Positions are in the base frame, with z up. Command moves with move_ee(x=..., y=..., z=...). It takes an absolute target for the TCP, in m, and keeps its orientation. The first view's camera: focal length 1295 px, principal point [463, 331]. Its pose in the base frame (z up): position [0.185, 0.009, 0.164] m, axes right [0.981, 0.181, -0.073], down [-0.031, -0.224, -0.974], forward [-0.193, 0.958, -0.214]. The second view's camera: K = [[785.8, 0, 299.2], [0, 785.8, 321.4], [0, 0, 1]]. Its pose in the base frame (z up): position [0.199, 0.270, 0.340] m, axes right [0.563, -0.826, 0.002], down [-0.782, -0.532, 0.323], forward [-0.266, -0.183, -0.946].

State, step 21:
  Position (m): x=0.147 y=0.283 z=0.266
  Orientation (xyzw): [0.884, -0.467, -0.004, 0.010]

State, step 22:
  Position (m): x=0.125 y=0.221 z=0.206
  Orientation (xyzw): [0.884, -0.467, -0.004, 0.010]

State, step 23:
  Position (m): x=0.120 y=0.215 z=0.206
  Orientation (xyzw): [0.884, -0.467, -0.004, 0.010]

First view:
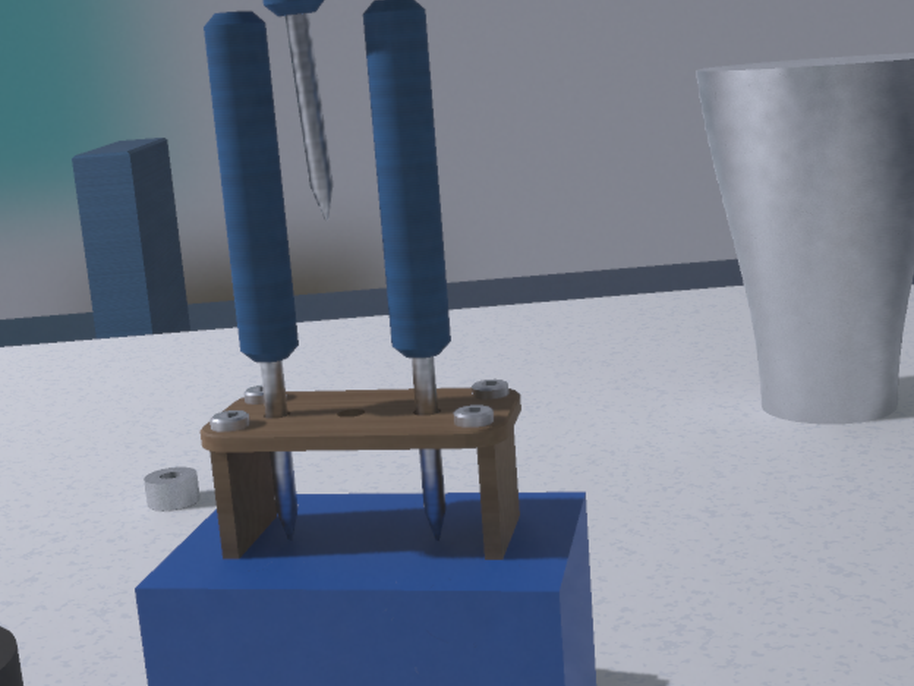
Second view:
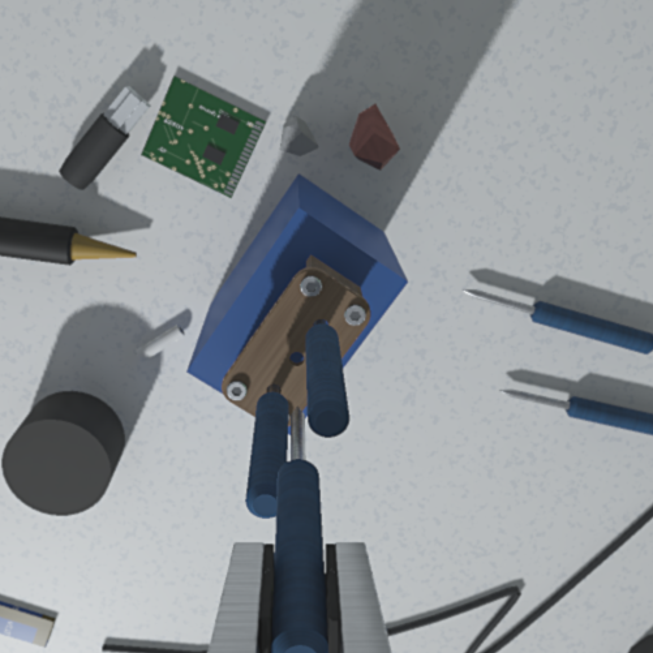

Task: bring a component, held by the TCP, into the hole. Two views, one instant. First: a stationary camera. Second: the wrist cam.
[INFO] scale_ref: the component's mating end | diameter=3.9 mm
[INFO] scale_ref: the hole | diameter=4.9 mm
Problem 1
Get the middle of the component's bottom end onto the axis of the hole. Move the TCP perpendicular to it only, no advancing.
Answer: move_ee(x=0.121, y=0.216, z=0.206)

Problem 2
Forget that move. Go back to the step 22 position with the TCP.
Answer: move_ee(x=0.125, y=0.221, z=0.206)
